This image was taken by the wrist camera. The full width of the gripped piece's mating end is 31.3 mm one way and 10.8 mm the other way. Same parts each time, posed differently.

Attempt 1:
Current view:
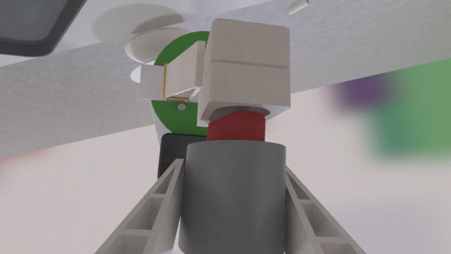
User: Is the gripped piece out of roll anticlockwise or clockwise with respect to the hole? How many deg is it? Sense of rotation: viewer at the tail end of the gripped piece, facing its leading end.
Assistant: clockwise, 13 degrees

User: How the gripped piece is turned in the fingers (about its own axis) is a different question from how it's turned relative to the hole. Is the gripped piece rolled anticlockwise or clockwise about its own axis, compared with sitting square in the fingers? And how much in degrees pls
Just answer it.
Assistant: clockwise, 22 degrees

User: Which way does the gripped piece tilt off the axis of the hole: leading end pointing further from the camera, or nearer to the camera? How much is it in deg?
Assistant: further, 1 degree
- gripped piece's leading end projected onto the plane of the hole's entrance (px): (233, 118)
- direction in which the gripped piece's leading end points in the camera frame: [0.07, -0.97, 0.21]

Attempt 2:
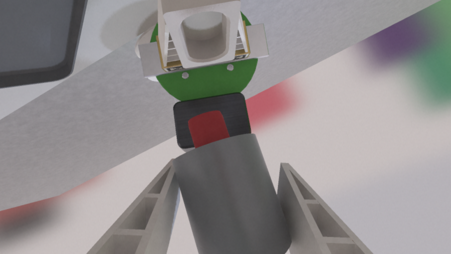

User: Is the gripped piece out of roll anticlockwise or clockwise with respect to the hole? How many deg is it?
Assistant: clockwise, 1 degree

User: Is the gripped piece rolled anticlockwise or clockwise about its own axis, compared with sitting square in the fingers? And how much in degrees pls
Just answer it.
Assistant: 0 degrees

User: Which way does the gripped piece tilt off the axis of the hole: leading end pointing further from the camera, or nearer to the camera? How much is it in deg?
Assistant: further, 1 degree
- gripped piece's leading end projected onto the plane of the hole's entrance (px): (191, 43)
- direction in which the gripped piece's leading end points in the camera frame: [-0.31, -0.93, 0.19]

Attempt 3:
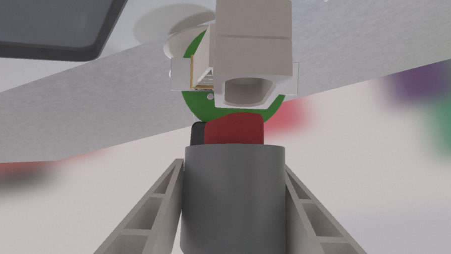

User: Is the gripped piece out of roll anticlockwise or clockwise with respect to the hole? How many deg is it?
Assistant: clockwise, 23 degrees

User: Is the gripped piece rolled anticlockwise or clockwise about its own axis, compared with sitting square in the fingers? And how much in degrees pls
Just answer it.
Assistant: clockwise, 23 degrees

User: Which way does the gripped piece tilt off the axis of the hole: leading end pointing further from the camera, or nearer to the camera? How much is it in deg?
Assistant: nearer, 1 degree
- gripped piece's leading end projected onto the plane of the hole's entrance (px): (232, 92)
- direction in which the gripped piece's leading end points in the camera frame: [0.03, -0.98, 0.17]
